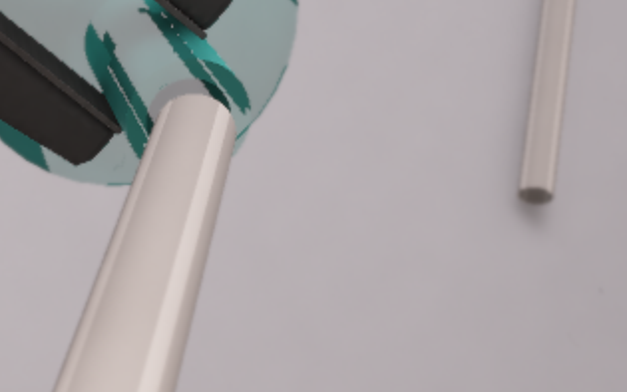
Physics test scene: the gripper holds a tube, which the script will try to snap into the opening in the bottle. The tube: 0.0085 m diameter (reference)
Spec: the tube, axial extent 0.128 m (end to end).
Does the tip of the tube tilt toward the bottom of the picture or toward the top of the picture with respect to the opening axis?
up

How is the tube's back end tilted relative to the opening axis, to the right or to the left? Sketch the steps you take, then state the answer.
Tip at (194, 132)
30 mm back along its center line: (155, 258)
If it were straight, that would be at (269, 246)
The difference has a component of 108.5 px to the left
At about 11.48 px/mm, that's 108.5 / 11.48 = 9.5 mm
Its back end leans asin(9.5 / 30) = 18° that way, so its tip points to the right
So: left

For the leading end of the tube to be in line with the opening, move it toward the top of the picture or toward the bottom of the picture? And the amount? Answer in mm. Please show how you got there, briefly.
Tip at (194, 132), opening at (188, 119)
Gap along the axis ≈ 4.3 mm
Pushed straight in, it lands at (186, 119)
Its miss has a component of 0.1 px toward the top of the picture
Scale that way ≈ 8.85 px/mm
Offset = 0.1 / 8.85 = 0.0 mm
So: 0.0 mm

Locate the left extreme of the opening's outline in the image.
(146, 119)
